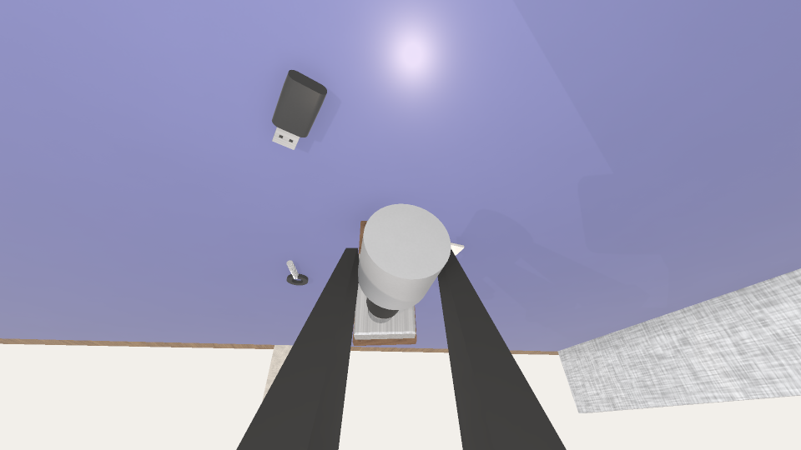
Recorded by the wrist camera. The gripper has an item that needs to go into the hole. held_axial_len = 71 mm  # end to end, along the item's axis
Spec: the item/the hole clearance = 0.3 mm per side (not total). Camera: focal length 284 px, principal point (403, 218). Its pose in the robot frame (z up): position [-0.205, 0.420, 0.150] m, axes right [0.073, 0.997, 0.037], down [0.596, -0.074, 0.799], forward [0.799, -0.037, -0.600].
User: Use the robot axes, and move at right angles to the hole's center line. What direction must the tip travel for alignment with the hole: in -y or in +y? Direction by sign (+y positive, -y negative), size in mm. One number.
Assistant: -1
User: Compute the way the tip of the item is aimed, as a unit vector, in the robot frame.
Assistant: [0.96, -0.27, 0.00]
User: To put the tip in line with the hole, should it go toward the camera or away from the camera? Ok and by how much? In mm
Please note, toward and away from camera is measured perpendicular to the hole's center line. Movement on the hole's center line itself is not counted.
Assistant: 2 mm away
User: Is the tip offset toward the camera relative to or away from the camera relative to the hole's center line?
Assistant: toward
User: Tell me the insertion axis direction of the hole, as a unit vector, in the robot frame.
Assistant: [0.99, -0.12, 0.00]
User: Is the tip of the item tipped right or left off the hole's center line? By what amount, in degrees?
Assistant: 9° left
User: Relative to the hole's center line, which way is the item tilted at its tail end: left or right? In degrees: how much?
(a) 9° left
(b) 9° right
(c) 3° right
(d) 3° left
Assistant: b
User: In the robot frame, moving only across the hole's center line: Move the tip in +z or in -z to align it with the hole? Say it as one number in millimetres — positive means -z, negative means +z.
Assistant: 2
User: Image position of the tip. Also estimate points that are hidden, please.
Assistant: (382, 305)
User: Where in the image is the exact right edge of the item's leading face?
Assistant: (394, 305)
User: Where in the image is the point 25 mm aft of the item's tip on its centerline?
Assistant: (388, 288)
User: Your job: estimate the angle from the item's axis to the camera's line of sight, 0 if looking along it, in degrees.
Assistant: 21
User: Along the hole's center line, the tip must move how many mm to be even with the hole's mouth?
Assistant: 11 mm
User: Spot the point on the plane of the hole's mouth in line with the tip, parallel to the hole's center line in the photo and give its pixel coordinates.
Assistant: (382, 312)
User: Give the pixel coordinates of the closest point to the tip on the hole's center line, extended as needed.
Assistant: (380, 302)
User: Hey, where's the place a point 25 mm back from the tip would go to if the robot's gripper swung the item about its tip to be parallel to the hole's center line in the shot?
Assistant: (381, 288)
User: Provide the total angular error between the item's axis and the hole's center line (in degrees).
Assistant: 9
